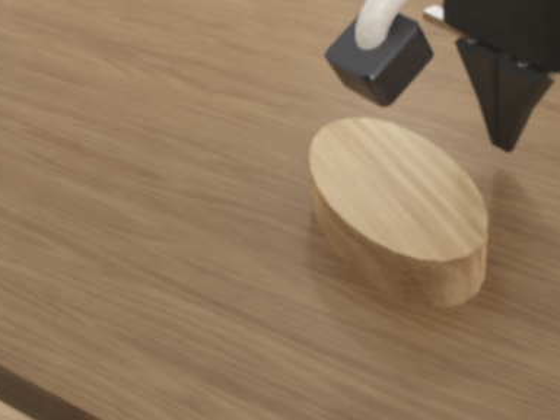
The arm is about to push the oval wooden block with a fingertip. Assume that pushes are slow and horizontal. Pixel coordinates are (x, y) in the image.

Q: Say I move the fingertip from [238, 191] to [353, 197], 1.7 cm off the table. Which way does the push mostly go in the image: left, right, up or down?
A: right

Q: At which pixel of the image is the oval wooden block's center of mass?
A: [394, 203]

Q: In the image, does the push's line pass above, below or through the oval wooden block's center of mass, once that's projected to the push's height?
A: Through it

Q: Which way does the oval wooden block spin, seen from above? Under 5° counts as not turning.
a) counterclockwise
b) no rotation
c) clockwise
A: b
